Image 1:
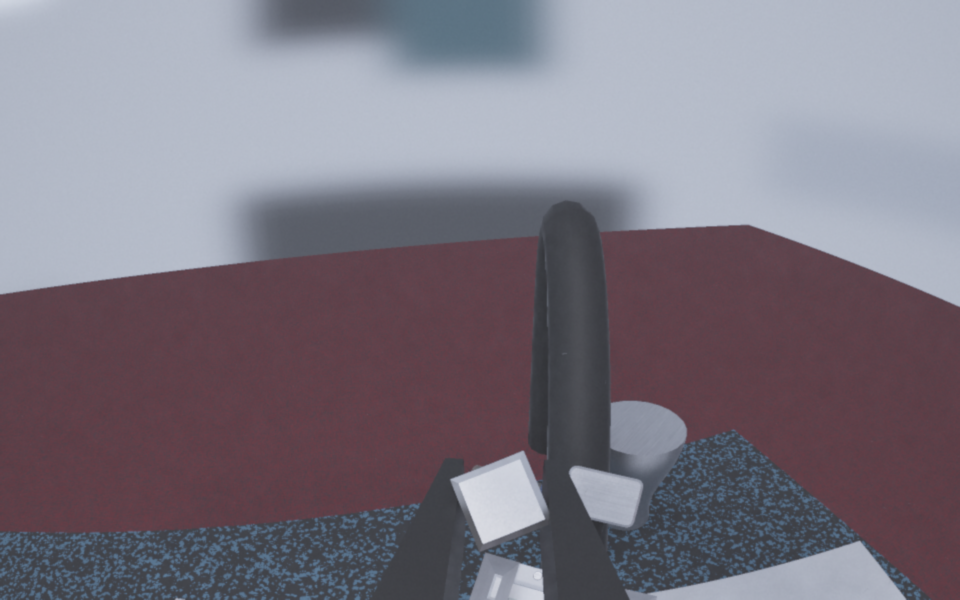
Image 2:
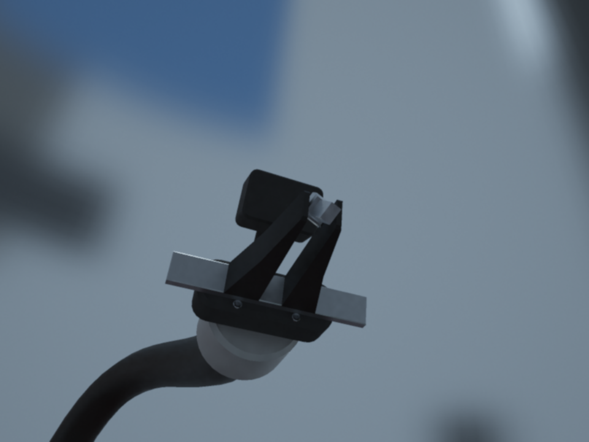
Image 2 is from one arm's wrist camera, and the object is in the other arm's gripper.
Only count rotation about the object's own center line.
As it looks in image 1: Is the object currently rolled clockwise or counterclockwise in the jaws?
Counterclockwise
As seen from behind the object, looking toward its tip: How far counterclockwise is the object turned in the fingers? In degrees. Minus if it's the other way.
23
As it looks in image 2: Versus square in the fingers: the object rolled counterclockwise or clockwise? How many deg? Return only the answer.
23° clockwise
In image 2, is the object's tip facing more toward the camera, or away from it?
Toward
